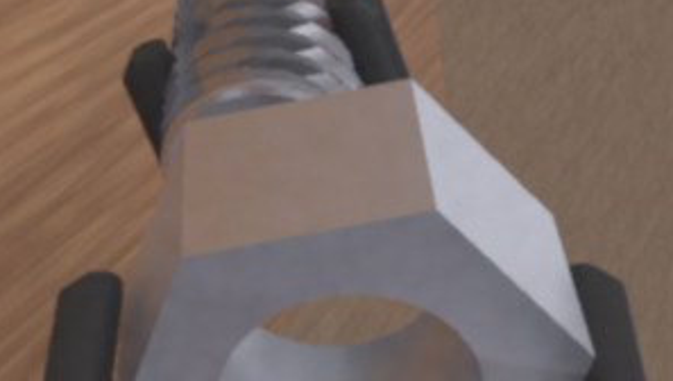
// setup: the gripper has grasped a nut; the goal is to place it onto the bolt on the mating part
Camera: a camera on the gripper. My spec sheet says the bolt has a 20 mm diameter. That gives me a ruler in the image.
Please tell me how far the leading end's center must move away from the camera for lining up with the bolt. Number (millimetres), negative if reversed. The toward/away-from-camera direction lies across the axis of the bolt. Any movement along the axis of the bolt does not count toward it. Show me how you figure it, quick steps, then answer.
Leading end at (335, 253), bolt at (265, 171)
Gap along the axis ≈ 11.5 mm
Pushed straight on, it lands at (333, 160)
Its miss has a component of 11.7 px nearer to the camera
Scale that way ≈ 8.28 px/mm
Offset = 11.7 / 8.28 = 1.4 mm
So: 1.4
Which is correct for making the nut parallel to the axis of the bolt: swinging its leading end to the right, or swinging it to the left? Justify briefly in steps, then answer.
Leading end at (335, 253)
10 mm back along its center line: (343, 336)
If it were straight, that would be at (337, 346)
The difference has a component of 6.0 px to the right
At about 12.65 px/mm, that's 6.0 / 12.65 = 0.5 mm
Its back end leans asin(0.5 / 10) = 3° that way, so its leading end points to the left
So: right
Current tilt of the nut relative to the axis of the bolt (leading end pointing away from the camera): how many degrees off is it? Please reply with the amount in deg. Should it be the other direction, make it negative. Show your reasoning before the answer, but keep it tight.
If it were straight, the nut would be seen about 45° from end-on
It's seen about 39° from end-on
Its back end leans 45 - 39 = 6° nearer to the camera, so its leading end points further from the camera
So: 6
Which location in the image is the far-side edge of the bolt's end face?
(266, 243)
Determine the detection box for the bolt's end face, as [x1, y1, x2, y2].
[167, 94, 364, 243]
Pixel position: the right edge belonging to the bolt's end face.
(364, 172)
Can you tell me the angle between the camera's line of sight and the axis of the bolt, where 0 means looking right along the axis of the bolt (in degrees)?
43 degrees
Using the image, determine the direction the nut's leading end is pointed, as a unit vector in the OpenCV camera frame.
[-0.03, -0.41, 0.91]
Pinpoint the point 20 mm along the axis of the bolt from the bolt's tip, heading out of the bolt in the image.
(260, 343)
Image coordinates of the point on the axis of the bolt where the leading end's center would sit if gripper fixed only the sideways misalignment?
(262, 264)
